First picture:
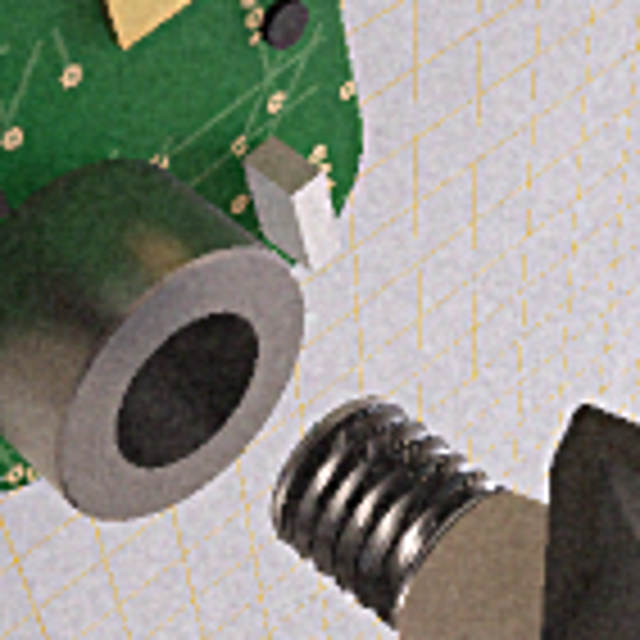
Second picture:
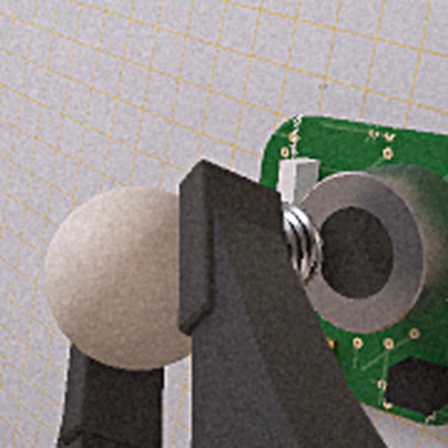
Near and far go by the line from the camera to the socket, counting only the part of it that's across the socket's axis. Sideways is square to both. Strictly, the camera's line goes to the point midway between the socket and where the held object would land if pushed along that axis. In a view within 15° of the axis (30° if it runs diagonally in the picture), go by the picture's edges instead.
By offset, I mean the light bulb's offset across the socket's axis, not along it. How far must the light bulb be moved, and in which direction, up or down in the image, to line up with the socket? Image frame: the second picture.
3.6 mm down
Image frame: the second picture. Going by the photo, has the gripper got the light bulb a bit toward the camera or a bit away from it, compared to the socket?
A bit away from the camera, 2.2 mm.
